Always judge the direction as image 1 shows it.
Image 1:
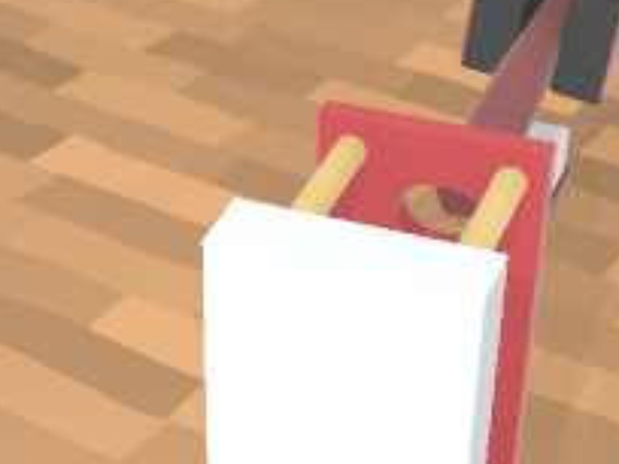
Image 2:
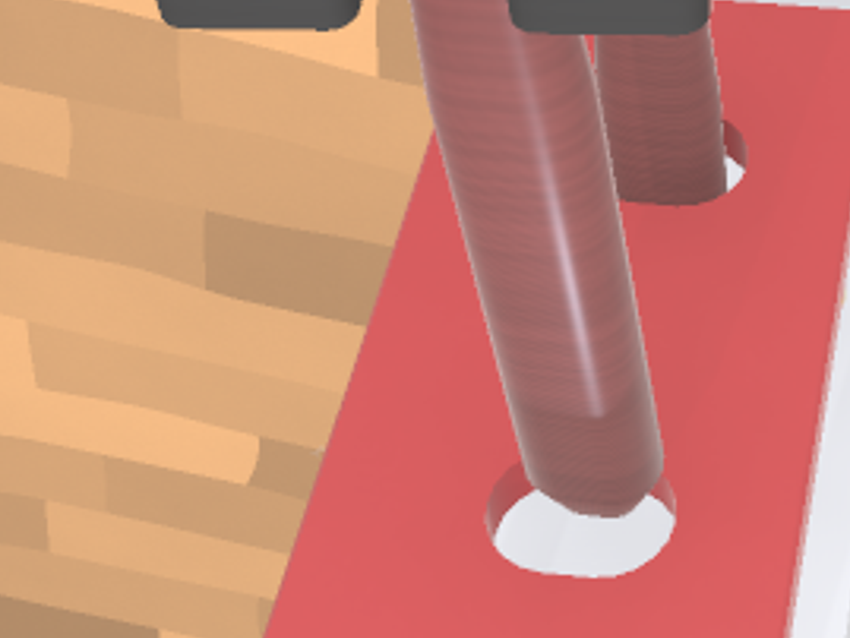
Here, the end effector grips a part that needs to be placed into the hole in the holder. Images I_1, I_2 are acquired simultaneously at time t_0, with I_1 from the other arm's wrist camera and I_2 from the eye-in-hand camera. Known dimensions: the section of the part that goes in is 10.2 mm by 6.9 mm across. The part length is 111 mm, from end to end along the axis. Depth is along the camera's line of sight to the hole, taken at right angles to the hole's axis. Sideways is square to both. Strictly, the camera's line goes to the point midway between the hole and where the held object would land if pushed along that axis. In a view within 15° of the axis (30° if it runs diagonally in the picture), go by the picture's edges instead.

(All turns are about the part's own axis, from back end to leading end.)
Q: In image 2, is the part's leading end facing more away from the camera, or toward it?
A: Away
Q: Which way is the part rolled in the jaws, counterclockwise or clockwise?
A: Counterclockwise
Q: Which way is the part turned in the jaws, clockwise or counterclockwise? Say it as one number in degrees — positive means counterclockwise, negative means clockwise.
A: 9
